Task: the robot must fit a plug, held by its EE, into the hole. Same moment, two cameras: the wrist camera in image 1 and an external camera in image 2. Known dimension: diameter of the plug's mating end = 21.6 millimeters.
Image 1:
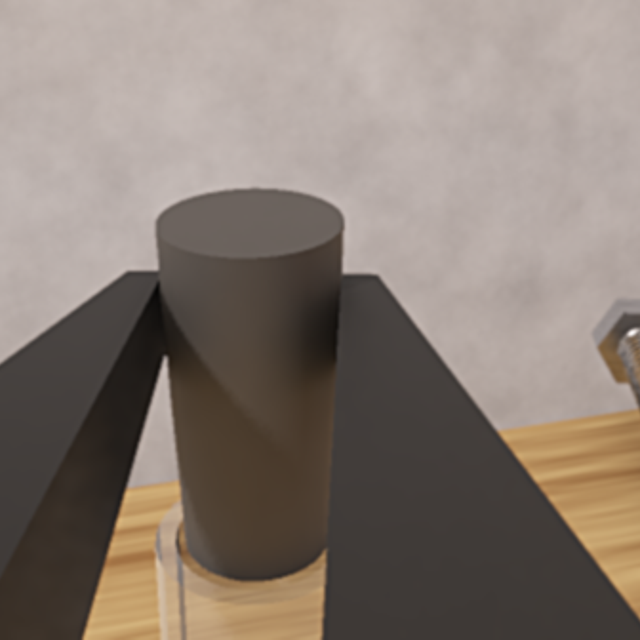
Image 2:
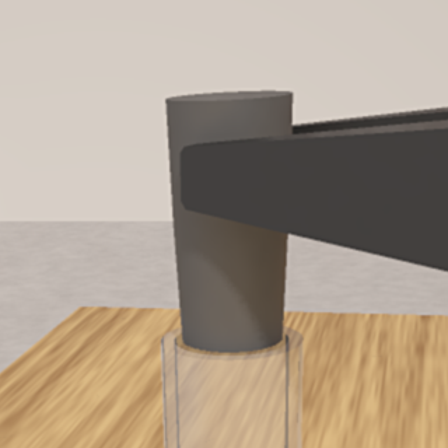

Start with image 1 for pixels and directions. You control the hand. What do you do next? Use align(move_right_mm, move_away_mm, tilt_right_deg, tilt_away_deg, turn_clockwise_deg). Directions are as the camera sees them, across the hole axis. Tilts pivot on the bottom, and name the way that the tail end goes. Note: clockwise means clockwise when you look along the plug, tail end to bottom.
align(0.0, 0.2, 0, 0, 0)
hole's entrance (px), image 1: (258, 533)
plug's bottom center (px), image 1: (258, 533)
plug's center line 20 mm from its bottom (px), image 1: (254, 403)
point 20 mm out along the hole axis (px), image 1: (255, 404)
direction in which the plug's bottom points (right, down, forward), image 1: [0.00, 0.94, 0.34]
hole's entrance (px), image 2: (231, 339)
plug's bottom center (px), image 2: (232, 338)
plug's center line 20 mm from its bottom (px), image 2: (230, 235)
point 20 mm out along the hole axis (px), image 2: (230, 236)
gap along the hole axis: 0 mm
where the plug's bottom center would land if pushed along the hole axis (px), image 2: (232, 339)
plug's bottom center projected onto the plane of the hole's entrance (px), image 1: (258, 534)
